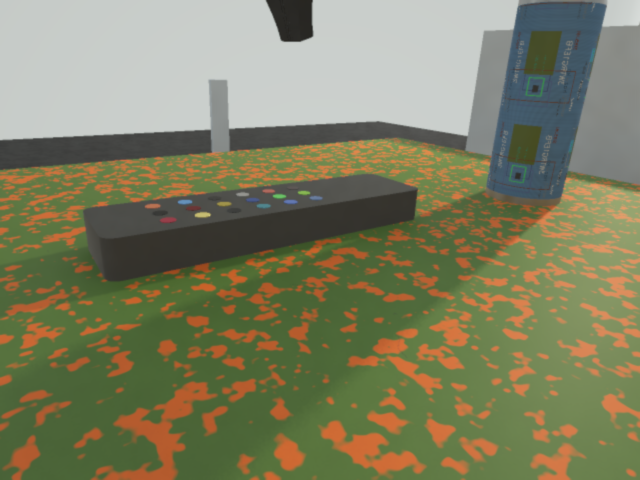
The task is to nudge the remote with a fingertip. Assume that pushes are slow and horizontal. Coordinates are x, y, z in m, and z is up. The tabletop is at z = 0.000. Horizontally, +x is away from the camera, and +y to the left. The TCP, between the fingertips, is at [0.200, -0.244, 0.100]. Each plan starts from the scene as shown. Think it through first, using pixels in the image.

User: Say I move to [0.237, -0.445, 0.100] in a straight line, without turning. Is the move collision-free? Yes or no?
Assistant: Path of the gripper's tip: [297, 39] to [610, 56]
Height above the table: 0.100 m to 0.100 m
After 0.155 m, a finger hits the can at [538, 49].
Answer: No

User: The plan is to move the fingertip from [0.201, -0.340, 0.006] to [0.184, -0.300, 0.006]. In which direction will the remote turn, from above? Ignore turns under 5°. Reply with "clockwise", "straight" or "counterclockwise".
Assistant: Center of mass: [272, 214]
Path: [442, 204] to [385, 209]
The line of the push goes through the center of mass.
That leaves almost no lever to turn it.
Answer: straight

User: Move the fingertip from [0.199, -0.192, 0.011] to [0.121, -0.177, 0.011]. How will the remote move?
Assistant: Center of mass: [272, 214]
Path: [212, 188] to [144, 229]
Looking along the push, its line passes 0.050 m right of the center of mass.
Pushing on the right turns it counterclockwise.
Answer: It slides, and turns counterclockwise by about 15° (seen from above).

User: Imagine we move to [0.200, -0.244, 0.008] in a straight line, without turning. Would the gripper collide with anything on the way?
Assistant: Path of the gripper's tip: [297, 39] to [294, 196]
Height above the table: 0.100 m to 0.008 m
After 0.080 m, a finger hits the remote at [297, 182].
Answer: Yes.

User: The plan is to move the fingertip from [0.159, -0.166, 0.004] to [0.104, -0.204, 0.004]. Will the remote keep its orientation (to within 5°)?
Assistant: Center of mass: [272, 214]
Path: [150, 217] to [193, 258]
Looking along the push, its line passes 0.054 m right of the center of mass.
Pushing on the right turns it counterclockwise.
Answer: No.

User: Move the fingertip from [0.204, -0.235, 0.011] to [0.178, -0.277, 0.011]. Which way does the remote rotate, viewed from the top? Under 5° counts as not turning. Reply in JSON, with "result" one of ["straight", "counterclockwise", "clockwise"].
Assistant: Center of mass: [272, 214]
Path: [281, 189] to [348, 203]
Looking along the push, its line passes 0.041 m left of the center of mass.
Pushing on the left turns it clockwise.
Answer: {"result": "clockwise"}
